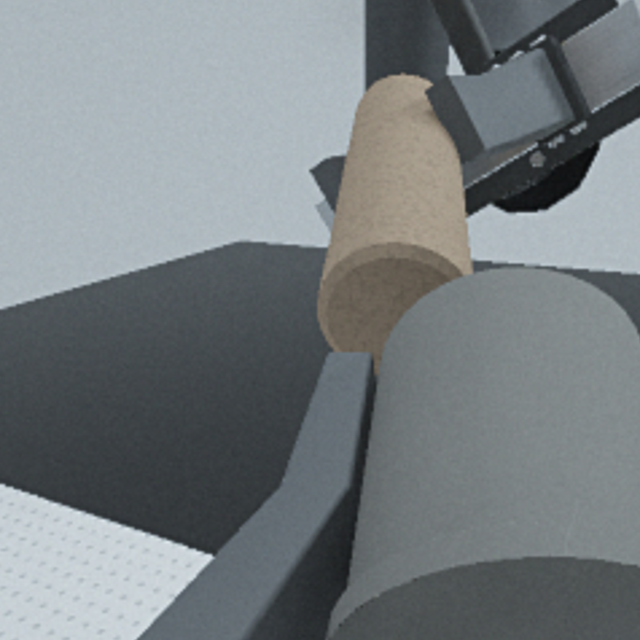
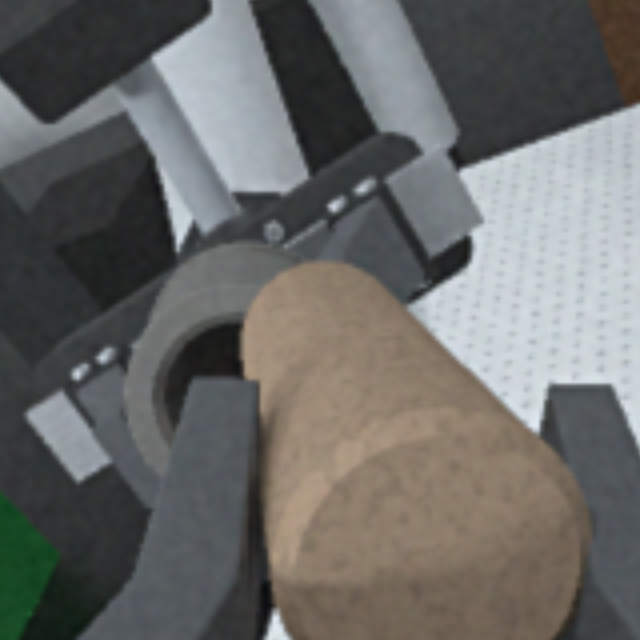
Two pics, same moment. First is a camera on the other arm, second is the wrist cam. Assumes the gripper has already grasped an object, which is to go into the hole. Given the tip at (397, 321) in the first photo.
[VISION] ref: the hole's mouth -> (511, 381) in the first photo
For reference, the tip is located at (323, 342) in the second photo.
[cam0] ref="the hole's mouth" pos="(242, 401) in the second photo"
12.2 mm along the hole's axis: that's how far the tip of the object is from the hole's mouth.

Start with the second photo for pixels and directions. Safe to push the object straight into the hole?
No. Tilt the object's tail end 3 deg left, pivoting on its tip. Move the object 14.7 mm left and 13.5 mm toward the bottom of the picture. Then slide it straight in.
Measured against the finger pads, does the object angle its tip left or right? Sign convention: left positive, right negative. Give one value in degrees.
6
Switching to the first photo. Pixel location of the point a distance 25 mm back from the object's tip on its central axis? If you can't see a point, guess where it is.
(400, 252)
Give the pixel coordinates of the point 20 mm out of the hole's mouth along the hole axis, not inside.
(506, 313)
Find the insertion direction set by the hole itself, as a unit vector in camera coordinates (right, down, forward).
[0.00, 0.69, -0.72]
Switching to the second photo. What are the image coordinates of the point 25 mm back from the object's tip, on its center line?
(340, 376)
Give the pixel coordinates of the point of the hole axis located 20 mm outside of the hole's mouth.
(239, 431)
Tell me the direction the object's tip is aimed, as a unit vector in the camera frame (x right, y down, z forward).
[-0.13, -0.33, 0.94]
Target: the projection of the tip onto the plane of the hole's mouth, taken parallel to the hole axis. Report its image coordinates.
(320, 328)
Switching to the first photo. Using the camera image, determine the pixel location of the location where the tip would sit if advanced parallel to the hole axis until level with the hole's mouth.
(392, 364)
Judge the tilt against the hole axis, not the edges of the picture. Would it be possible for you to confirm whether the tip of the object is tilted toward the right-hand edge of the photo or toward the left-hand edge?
It is tilted toward the right-hand edge.
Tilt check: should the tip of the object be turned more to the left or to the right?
left
